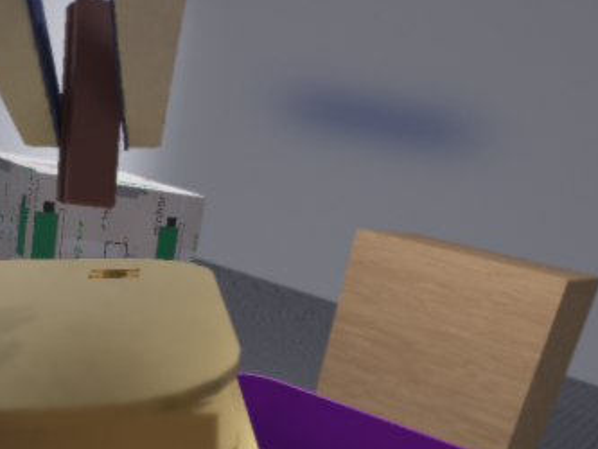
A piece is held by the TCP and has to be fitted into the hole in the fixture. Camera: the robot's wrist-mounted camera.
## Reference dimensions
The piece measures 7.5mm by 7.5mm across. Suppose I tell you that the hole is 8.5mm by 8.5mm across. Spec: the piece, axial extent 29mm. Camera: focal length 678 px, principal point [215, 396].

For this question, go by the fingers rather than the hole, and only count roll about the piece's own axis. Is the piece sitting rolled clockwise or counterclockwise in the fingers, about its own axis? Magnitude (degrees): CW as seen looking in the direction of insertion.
22° counterclockwise
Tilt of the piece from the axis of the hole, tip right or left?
Left
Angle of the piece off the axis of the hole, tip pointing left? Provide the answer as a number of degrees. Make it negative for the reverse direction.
+7
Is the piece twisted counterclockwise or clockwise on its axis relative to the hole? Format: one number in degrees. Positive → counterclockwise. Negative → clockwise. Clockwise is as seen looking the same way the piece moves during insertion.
+22
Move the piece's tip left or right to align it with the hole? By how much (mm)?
4 mm right
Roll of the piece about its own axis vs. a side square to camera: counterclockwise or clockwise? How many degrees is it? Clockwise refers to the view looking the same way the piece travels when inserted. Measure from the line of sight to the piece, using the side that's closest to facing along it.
16° counterclockwise
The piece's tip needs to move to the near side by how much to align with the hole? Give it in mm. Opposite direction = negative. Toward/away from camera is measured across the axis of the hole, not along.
-6
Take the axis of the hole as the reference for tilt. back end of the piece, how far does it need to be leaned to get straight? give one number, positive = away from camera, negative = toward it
-6°
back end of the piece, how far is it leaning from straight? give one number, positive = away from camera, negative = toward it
+6°
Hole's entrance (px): [114, 273]
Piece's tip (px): [84, 205]
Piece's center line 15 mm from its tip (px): [91, 104]
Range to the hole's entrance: 12.1 cm
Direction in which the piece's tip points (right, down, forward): [-0.11, 0.97, 0.24]
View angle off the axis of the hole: 80°
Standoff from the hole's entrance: 12 mm
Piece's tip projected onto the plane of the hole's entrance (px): [89, 280]
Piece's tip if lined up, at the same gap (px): [111, 202]
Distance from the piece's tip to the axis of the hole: 7 mm
